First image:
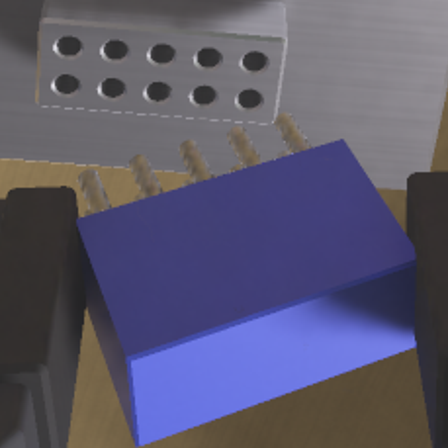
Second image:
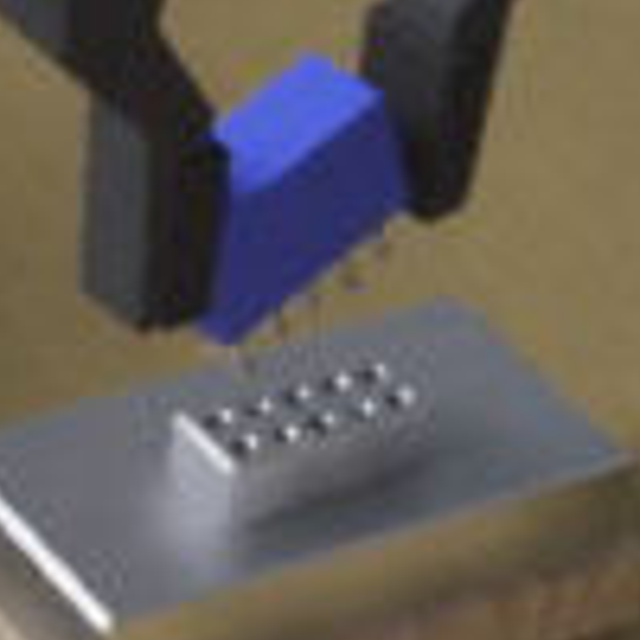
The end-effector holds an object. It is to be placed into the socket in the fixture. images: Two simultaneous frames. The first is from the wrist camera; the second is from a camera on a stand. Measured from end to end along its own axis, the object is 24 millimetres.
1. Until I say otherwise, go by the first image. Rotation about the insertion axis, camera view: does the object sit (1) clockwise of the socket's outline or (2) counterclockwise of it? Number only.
2
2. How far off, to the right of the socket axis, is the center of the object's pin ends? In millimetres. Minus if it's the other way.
+3.7
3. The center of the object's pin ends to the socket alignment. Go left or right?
Left
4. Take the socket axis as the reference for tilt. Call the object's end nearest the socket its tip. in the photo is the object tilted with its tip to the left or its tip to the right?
left
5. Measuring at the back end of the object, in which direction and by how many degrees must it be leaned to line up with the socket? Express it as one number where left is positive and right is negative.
+21°
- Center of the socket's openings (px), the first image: (160, 74)
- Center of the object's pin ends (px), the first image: (189, 167)
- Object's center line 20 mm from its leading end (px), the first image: (264, 319)
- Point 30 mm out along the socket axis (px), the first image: (143, 275)
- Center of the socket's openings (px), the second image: (307, 409)
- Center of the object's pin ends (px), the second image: (299, 303)
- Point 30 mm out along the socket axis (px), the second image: (342, 180)
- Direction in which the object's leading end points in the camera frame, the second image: [0.18, 0.70, 0.69]
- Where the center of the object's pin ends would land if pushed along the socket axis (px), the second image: (281, 420)
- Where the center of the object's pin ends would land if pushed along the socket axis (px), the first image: (193, 73)
